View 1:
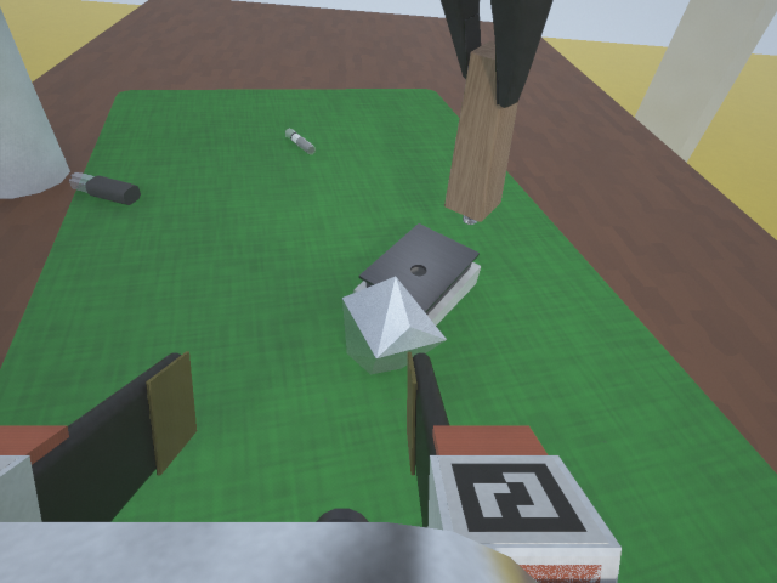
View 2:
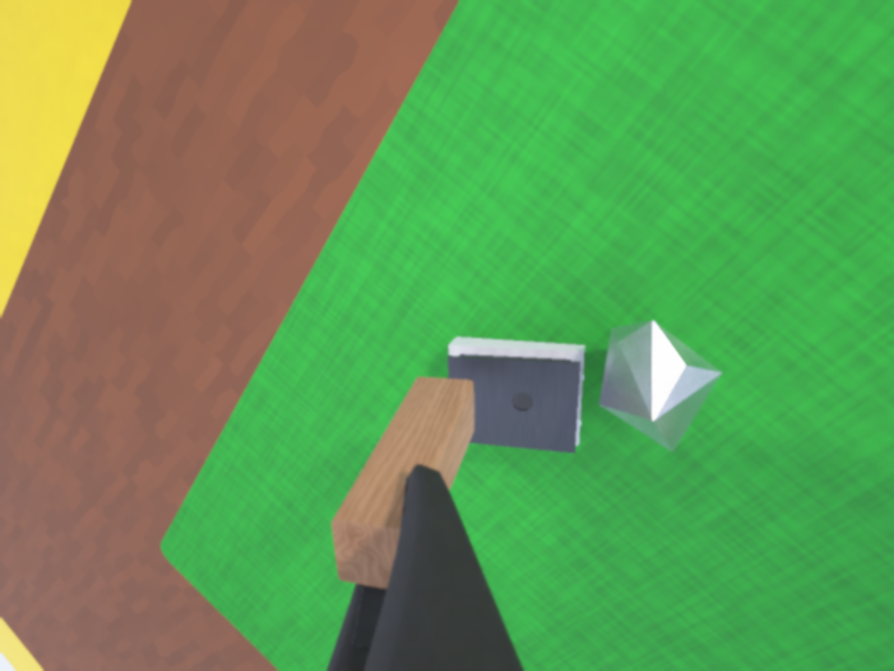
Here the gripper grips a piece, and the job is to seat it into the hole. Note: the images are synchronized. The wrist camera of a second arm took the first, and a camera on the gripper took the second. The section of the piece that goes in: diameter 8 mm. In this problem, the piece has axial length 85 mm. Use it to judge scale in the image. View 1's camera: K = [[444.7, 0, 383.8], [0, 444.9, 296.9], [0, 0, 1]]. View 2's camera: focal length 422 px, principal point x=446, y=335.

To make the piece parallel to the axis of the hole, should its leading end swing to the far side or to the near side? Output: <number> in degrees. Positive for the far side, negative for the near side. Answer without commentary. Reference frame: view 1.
0

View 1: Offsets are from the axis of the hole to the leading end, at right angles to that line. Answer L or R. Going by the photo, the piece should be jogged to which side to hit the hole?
L

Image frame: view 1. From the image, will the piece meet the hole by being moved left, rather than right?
Yes

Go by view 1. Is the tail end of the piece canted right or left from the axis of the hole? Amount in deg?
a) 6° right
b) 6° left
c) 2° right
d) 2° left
d

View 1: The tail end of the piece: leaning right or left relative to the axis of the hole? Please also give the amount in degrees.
Left, 2°

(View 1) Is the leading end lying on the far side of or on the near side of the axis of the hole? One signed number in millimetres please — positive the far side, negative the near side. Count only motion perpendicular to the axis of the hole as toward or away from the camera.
18.9
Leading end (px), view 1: x=469, y=220
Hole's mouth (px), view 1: x=418, y=270
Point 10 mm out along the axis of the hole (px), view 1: x=420, y=257
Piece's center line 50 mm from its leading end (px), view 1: x=484, y=134
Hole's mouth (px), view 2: x=522, y=401
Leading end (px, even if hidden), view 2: x=451, y=393
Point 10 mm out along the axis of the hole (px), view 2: x=520, y=411
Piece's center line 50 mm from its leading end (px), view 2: x=416, y=463
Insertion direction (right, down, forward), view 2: [0.24, -0.26, 0.93]
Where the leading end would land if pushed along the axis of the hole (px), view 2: x=463, y=372
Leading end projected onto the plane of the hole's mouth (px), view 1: x=462, y=254
